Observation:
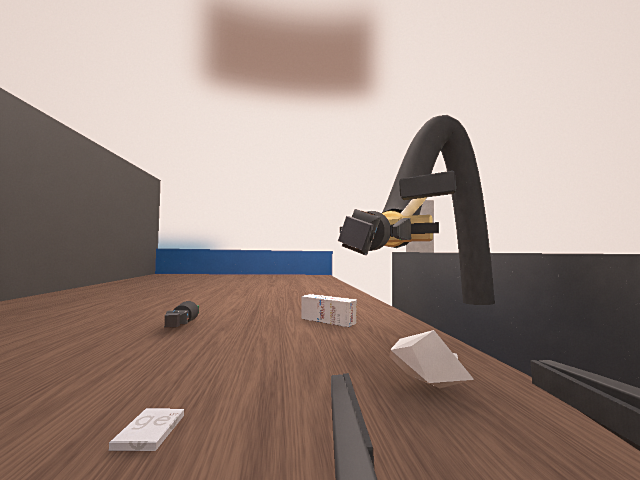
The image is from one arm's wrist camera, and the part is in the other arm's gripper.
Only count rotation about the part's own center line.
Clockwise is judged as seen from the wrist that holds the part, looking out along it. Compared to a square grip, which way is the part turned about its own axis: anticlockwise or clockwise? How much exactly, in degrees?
22° anticlockwise
